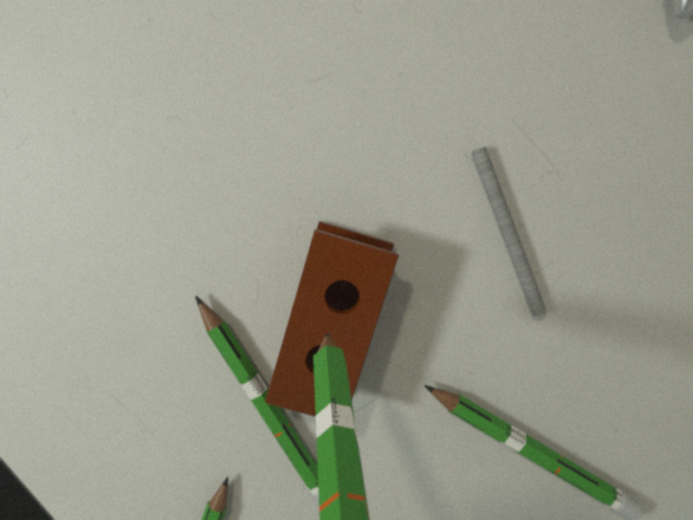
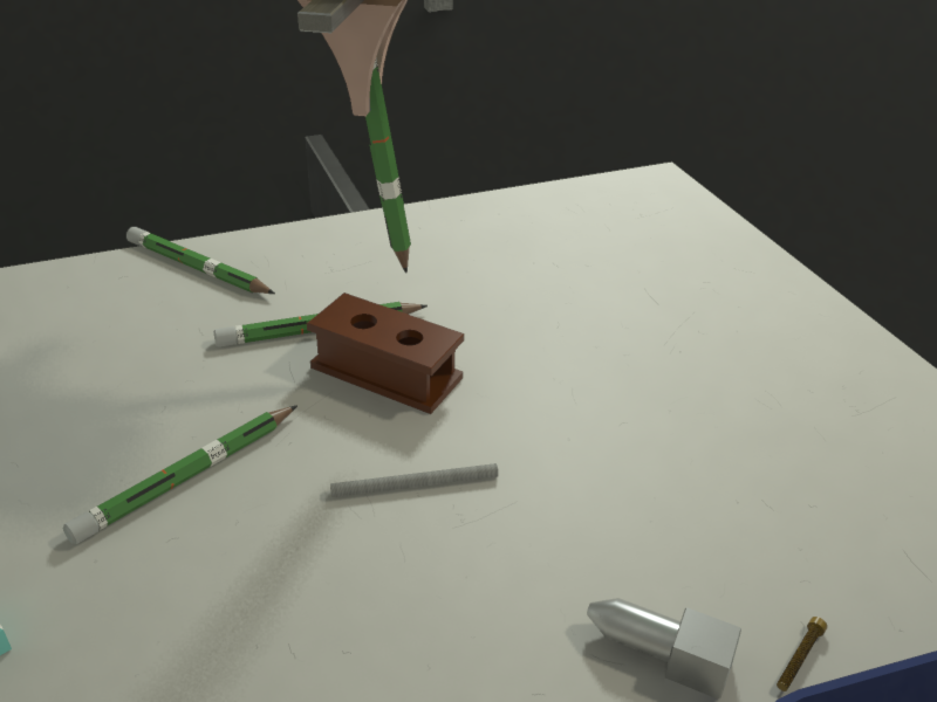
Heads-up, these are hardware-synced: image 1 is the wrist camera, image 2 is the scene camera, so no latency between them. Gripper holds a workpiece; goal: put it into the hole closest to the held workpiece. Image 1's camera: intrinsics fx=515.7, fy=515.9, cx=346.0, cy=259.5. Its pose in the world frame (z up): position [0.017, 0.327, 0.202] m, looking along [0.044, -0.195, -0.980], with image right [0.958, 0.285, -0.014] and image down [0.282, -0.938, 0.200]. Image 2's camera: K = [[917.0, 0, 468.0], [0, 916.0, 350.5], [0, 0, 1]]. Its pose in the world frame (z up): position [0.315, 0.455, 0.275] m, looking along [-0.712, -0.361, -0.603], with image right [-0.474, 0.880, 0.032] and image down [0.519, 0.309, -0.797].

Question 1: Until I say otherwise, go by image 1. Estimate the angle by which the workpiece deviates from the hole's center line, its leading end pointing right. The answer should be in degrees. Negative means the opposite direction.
-6
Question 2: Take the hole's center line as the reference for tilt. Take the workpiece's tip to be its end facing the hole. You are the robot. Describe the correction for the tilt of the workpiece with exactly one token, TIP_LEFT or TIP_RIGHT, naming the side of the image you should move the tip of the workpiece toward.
TIP_RIGHT
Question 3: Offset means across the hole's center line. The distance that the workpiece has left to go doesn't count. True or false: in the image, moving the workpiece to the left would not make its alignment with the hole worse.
False
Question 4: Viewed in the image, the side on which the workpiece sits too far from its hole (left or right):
Left
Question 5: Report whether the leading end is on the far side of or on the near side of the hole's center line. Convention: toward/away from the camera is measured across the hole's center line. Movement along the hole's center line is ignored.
Far side
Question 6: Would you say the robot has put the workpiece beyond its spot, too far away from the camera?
Yes
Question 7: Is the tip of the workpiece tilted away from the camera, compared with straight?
No
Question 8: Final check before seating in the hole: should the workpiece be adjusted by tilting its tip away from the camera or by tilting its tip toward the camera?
It should be adjusted by tilting its tip 7° away from the camera.
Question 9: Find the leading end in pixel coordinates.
(327, 334)
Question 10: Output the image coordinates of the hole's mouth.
(342, 297)
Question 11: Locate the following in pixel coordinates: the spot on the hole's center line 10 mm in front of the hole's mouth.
(341, 305)
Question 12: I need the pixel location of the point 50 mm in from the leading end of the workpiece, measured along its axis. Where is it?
(338, 450)
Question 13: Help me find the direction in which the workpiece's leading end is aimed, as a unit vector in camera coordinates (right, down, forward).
[-0.08, -0.32, 0.94]
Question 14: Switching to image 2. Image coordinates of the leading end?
(406, 272)
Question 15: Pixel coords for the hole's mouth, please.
(409, 337)
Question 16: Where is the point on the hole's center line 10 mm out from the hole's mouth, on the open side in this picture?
(409, 319)
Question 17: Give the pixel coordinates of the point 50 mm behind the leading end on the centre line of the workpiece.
(386, 172)
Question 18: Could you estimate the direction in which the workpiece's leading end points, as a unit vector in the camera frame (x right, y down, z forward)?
[0.11, 0.75, 0.65]
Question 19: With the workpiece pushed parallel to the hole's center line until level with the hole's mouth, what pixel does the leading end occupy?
(406, 332)
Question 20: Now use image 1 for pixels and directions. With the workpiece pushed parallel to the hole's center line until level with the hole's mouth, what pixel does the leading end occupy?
(332, 303)
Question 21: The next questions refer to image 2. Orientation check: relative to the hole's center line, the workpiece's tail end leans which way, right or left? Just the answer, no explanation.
Left
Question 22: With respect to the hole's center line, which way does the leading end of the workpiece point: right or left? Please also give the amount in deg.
Right, 9 degrees
